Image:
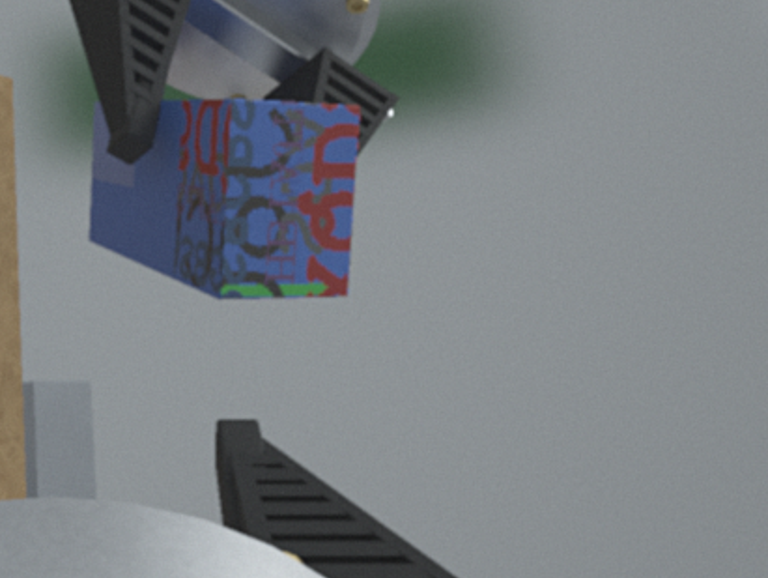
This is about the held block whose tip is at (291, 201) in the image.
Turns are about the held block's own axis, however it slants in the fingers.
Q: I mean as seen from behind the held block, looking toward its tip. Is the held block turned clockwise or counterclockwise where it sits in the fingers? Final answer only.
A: Clockwise
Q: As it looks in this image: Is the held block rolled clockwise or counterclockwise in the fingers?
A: Counterclockwise
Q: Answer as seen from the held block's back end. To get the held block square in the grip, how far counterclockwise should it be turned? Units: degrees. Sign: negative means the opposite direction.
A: 26
